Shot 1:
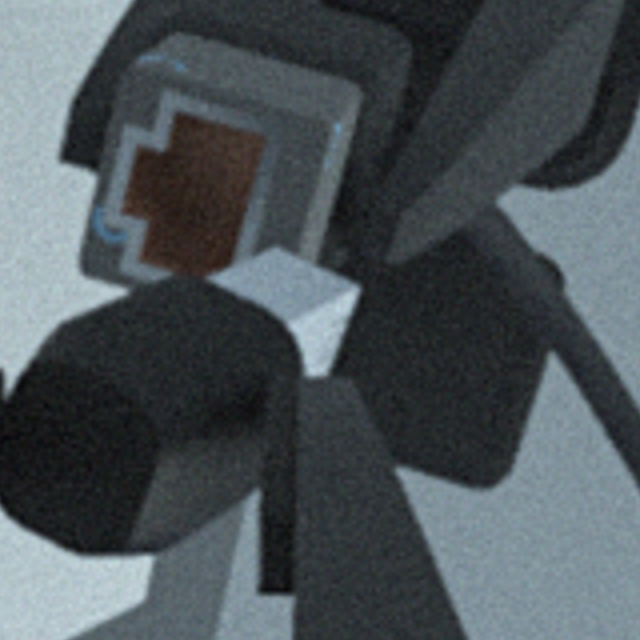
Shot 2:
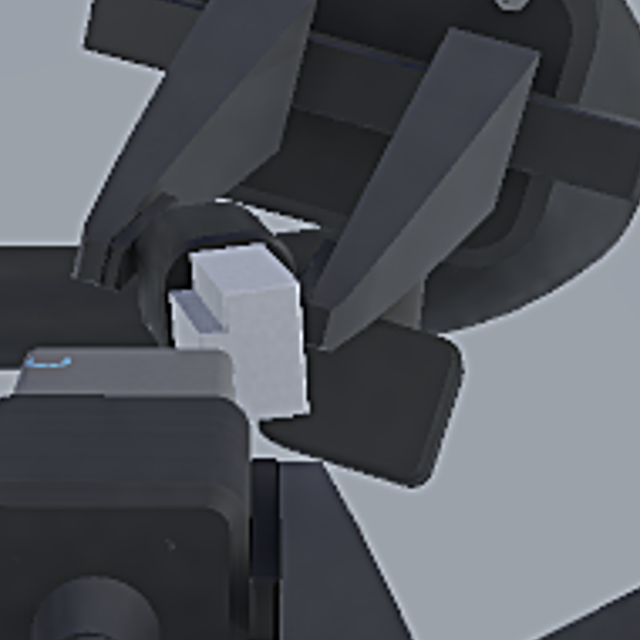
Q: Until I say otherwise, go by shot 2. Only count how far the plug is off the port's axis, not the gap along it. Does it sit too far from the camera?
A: No.

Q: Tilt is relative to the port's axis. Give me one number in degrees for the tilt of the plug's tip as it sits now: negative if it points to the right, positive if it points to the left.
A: -12°

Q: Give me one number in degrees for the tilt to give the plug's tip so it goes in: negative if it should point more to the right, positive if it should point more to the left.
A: +12°

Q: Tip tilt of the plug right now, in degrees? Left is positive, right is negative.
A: -12°

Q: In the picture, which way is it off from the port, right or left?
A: right

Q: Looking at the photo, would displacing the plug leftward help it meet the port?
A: Yes

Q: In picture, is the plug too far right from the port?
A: Yes
